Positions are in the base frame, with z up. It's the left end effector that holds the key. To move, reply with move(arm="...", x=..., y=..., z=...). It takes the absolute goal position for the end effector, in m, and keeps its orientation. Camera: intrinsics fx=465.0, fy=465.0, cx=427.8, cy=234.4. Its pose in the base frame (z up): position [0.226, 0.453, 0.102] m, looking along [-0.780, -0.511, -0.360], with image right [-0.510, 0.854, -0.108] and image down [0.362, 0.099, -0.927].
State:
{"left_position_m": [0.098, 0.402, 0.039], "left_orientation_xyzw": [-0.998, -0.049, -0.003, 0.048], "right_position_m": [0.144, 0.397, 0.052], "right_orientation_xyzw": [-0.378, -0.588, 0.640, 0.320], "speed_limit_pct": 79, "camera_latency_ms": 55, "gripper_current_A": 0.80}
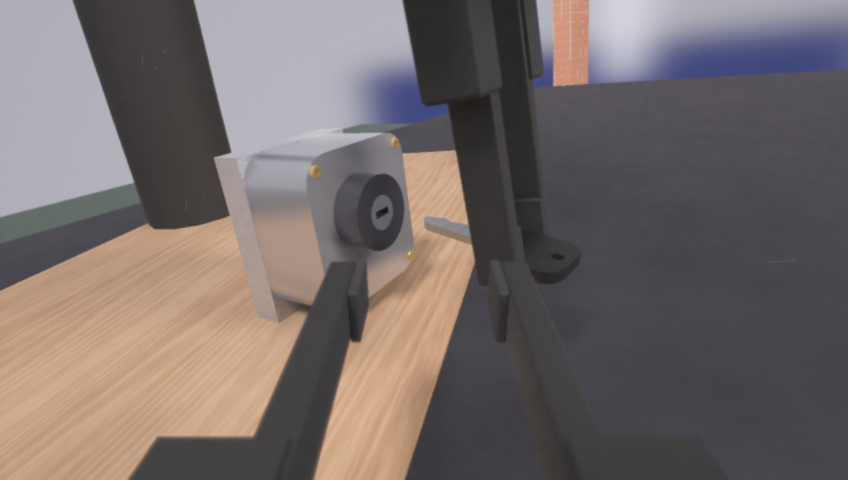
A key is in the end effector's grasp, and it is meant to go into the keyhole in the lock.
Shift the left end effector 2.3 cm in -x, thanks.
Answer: move(arm="left", x=0.075, y=0.402, z=0.039)
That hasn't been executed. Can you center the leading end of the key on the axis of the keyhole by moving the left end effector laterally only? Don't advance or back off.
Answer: move(arm="left", x=0.094, y=0.402, z=0.039)
